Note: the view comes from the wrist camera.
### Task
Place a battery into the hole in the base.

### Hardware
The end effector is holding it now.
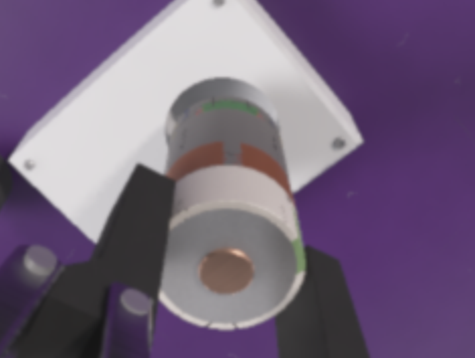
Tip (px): (225, 148)
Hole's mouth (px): (222, 131)
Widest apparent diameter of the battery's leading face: 112 px
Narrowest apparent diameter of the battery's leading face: 102 px
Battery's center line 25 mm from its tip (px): (226, 188)
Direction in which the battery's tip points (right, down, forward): [0.04, -0.42, 0.91]
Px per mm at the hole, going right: 3.2
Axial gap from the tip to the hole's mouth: 11.4 mm
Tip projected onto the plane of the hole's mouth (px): (225, 133)
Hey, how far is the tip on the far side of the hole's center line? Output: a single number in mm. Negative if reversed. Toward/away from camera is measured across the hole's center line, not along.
0.5
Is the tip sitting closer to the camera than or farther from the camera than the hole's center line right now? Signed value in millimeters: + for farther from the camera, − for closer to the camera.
0.5
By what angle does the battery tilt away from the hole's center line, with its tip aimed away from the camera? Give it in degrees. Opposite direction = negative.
0.1
